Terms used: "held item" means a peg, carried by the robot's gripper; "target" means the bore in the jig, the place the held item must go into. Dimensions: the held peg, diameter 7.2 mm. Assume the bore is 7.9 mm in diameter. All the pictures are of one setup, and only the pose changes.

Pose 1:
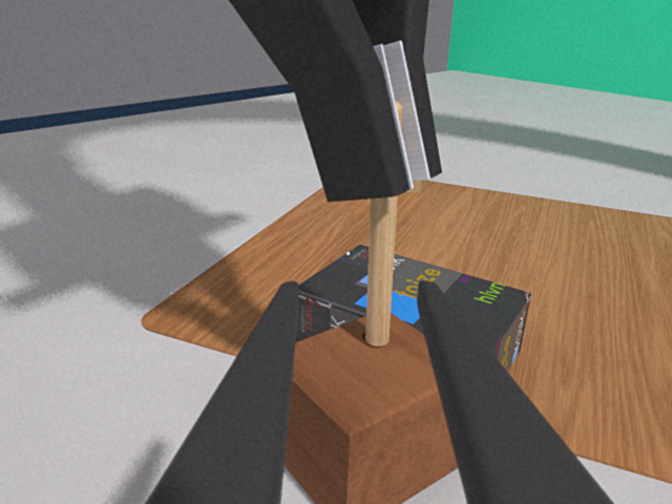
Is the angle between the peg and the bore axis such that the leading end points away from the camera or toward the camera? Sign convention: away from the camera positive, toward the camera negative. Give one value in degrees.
2
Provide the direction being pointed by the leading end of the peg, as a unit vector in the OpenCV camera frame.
[-0.01, 0.89, 0.46]

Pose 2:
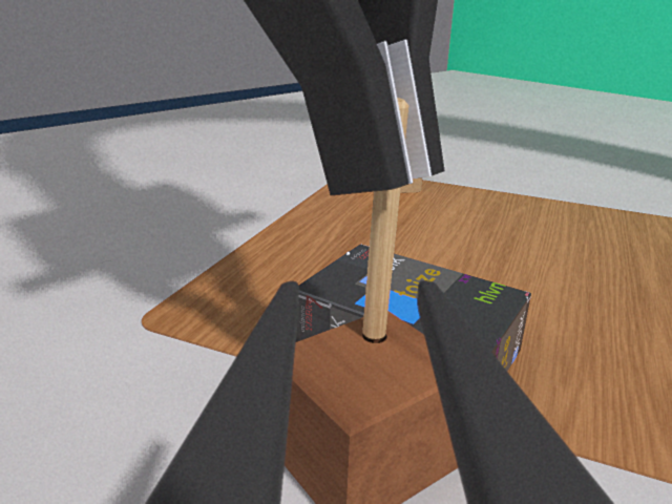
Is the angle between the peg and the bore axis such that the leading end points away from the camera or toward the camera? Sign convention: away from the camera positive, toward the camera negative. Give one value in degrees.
3
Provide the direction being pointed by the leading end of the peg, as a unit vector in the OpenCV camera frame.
[-0.04, 0.88, 0.47]

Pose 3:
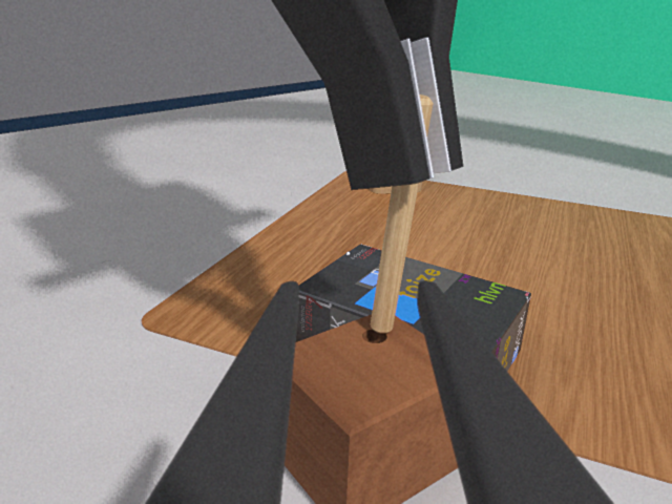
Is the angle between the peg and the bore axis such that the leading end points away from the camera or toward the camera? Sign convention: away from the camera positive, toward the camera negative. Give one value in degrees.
2
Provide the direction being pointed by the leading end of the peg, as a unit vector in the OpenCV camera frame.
[-0.10, 0.88, 0.46]

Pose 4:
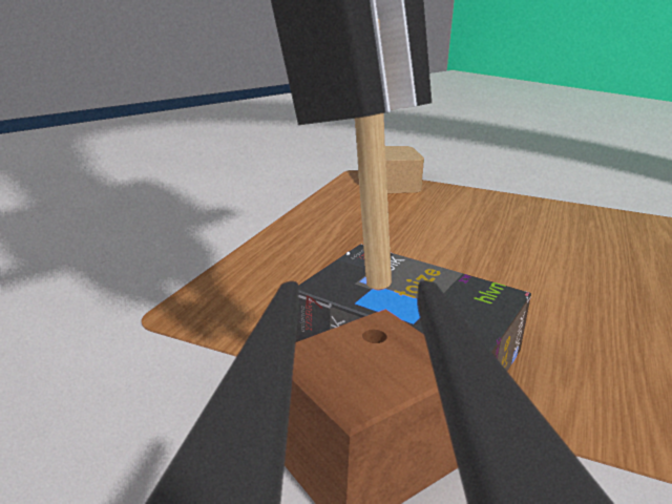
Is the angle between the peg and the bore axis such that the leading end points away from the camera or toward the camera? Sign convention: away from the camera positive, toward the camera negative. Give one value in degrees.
6
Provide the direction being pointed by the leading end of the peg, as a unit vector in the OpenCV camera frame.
[0.09, 0.86, 0.50]

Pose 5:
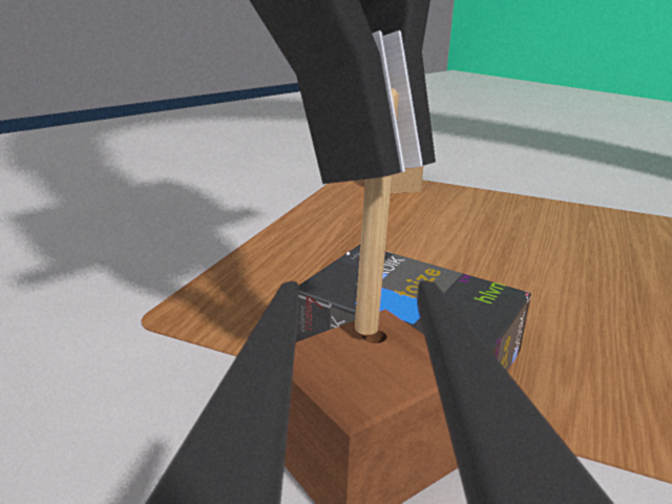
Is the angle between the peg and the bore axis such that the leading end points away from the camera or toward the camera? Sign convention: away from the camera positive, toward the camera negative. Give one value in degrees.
-1
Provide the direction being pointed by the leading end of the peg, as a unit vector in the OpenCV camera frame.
[-0.05, 0.91, 0.40]

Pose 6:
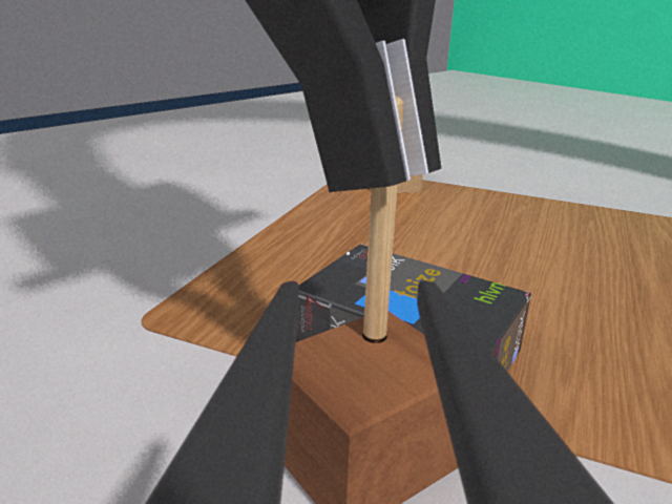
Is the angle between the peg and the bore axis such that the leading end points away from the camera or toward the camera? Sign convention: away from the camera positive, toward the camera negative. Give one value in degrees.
0
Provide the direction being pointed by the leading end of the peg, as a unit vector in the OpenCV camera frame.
[-0.03, 0.91, 0.42]

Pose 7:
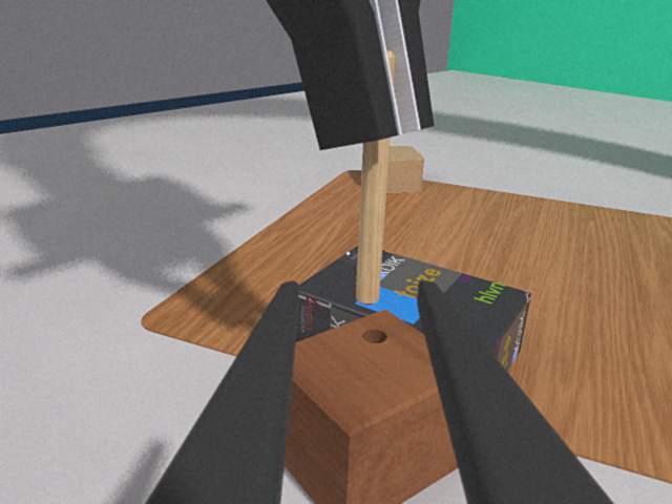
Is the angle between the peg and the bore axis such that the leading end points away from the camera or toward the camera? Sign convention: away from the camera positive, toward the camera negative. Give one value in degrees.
0
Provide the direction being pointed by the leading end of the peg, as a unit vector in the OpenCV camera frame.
[-0.03, 0.91, 0.42]

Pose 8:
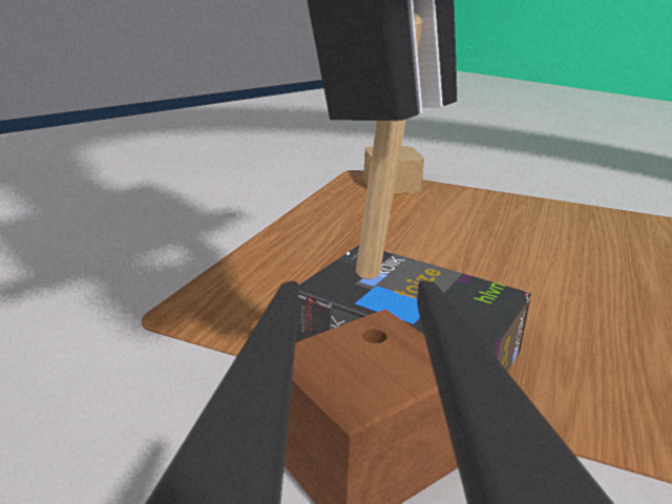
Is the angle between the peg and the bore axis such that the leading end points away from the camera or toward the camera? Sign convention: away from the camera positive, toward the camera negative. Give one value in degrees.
9
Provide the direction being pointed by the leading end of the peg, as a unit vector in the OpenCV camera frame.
[-0.09, 0.82, 0.56]
